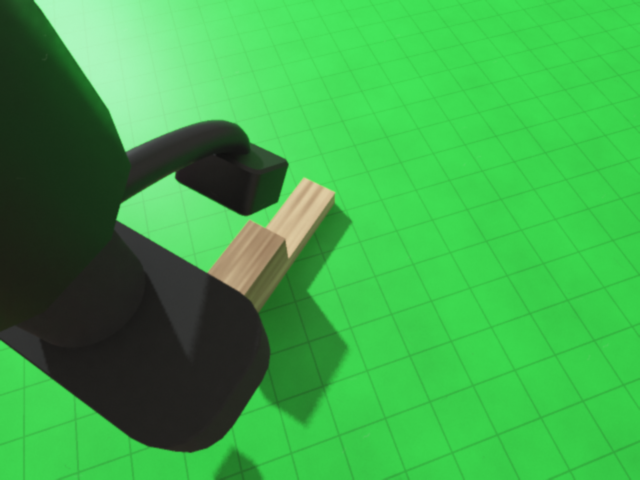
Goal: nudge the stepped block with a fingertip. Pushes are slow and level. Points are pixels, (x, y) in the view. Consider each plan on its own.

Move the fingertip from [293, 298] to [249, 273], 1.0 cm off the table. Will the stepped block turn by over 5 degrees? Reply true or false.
true

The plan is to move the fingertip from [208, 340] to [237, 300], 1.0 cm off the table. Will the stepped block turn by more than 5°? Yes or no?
No

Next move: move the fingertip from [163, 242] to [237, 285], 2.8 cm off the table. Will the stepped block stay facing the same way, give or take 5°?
No
